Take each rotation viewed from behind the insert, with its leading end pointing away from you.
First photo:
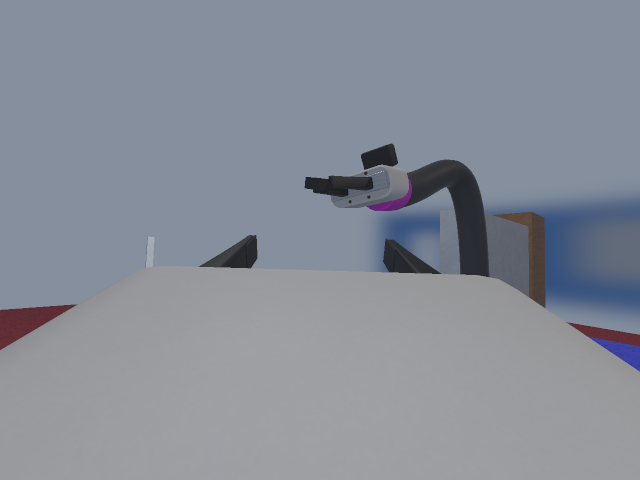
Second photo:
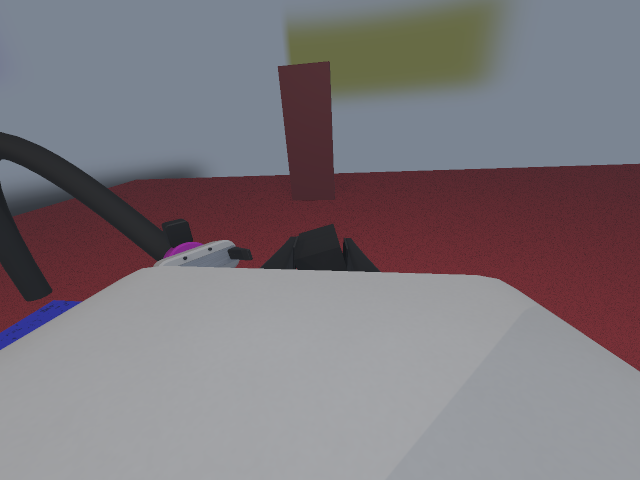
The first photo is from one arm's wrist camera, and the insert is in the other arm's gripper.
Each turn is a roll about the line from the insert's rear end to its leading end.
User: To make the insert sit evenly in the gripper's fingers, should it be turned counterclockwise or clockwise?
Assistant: clockwise

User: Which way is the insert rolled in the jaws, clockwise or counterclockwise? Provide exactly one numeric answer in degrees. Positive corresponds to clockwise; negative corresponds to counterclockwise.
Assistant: -18
